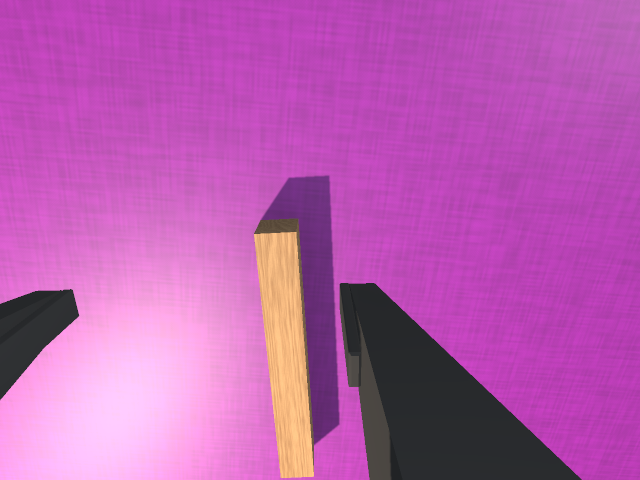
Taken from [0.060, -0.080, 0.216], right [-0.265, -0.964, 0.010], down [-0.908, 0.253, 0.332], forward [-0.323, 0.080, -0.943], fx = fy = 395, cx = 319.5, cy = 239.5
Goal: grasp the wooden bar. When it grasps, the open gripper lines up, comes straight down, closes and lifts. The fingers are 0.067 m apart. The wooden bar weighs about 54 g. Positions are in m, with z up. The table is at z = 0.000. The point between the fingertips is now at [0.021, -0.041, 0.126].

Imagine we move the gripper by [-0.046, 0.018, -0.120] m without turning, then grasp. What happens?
It's held firmly, and lifts cleanly.

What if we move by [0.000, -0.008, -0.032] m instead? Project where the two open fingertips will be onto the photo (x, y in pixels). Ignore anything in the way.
[154, 249] and [357, 244]

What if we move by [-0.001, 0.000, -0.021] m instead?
[117, 272] and [336, 267]

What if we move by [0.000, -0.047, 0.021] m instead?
[235, 296] and [578, 288]

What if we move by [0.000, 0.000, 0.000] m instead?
[76, 302] and [339, 296]

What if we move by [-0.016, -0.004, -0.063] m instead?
[188, 259] and [348, 256]
